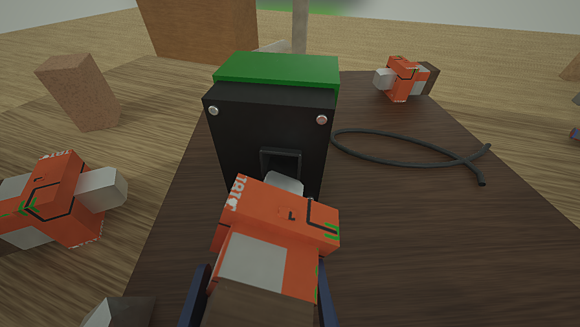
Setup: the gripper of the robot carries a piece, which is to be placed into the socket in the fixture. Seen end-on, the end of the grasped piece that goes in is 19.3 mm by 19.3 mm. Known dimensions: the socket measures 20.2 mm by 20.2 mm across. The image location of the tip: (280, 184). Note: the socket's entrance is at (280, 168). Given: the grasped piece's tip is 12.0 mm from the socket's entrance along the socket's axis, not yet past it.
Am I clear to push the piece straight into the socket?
Not yet. Turn the piece 21 deg anticlockwise, as seen from its tail end. Shift the piece 2.1 mm to the left. Then push it straight in.
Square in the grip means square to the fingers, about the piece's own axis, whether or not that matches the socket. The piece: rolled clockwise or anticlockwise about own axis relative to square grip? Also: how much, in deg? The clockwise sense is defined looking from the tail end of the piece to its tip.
Clockwise, 23 deg
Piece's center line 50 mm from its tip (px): (259, 286)
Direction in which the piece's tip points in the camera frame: [0.14, -0.69, 0.71]
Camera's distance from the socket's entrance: 12.4 cm
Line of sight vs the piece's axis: 50 deg
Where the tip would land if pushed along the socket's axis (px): (283, 168)
